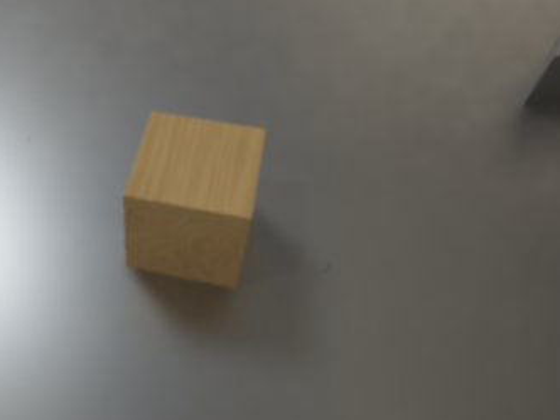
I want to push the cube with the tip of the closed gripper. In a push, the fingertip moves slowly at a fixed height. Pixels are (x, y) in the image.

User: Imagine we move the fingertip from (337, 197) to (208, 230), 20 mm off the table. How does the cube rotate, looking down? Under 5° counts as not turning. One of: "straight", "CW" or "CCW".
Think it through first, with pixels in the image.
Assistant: In the image, it goes mostly left.
The center of mass is at (193, 199). Projected to the push's height, it's at (194, 193).
The push's line passes below the center of mass.
Pushing left, below the center of mass, turns it clockwise.
Answer: CW
